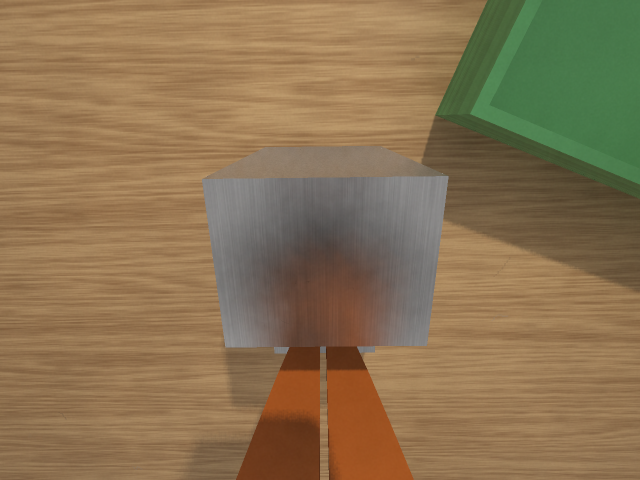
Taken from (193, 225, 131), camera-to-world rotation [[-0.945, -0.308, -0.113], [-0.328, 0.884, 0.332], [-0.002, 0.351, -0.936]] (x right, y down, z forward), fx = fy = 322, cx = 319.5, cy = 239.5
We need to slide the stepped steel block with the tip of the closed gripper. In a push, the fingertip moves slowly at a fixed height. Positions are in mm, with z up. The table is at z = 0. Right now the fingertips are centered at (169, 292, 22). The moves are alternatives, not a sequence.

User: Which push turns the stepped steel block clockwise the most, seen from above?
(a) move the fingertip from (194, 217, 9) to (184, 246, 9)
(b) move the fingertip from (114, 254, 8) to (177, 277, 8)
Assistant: (b)

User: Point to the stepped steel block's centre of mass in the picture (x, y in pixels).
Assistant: (323, 239)

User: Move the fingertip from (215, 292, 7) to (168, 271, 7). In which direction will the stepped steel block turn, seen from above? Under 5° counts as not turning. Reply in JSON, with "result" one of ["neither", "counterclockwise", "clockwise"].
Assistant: {"result": "counterclockwise"}

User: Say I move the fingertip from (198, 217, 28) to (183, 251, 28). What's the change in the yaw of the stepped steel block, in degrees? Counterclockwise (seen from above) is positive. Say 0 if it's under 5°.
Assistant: 0

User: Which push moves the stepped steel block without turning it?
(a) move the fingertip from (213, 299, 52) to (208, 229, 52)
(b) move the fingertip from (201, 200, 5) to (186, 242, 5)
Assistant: (b)

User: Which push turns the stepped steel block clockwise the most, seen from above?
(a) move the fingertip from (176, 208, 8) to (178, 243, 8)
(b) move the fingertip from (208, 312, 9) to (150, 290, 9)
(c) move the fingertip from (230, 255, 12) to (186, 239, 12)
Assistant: (c)

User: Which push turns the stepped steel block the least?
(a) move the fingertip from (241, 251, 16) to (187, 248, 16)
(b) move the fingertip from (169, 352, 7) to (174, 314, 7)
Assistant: (b)
